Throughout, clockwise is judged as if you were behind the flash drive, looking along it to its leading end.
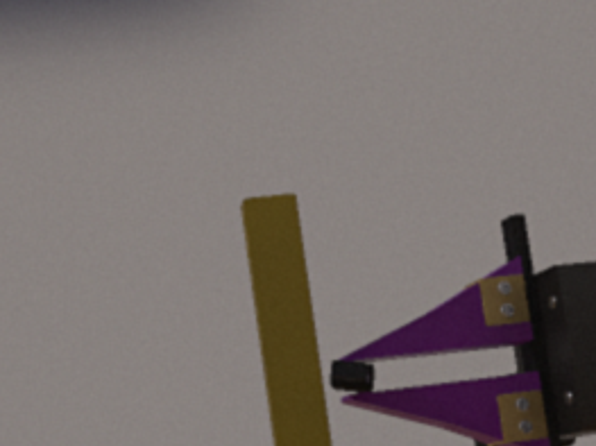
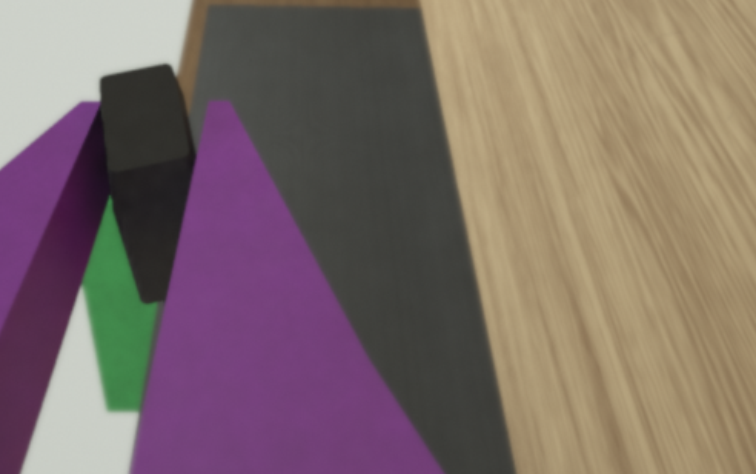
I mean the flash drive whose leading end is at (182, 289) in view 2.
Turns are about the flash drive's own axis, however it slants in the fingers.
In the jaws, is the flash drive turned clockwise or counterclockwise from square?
counterclockwise
